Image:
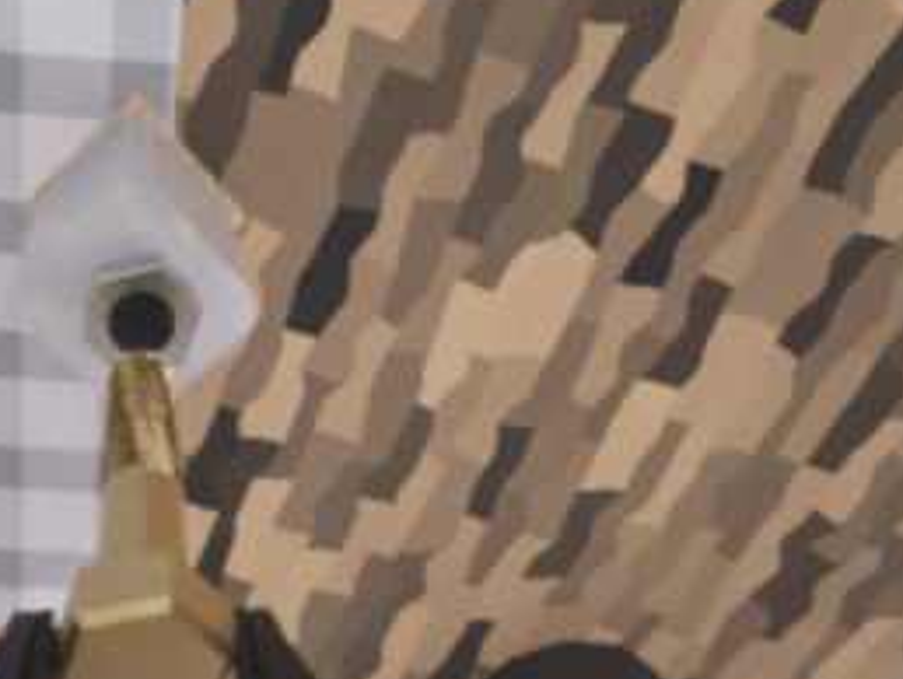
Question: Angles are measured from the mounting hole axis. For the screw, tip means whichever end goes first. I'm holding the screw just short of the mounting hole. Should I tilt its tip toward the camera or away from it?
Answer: Away from the camera.
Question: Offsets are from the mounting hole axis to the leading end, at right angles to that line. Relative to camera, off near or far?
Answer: Far
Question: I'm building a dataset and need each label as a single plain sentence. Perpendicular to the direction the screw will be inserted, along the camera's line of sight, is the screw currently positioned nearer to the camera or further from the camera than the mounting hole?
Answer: It is positioned further from the camera.
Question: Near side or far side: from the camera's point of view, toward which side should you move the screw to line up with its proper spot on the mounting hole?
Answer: Near side
